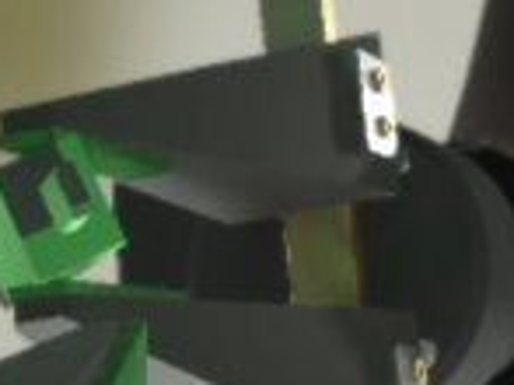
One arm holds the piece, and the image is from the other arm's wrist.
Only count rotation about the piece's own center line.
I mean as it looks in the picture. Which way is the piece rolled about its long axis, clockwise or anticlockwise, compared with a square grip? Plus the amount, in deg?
Anticlockwise, 20 degrees

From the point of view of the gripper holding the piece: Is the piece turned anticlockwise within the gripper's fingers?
No

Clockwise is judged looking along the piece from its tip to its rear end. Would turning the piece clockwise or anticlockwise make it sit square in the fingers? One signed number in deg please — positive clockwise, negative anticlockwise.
20

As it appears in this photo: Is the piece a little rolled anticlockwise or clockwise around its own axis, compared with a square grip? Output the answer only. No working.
Anticlockwise
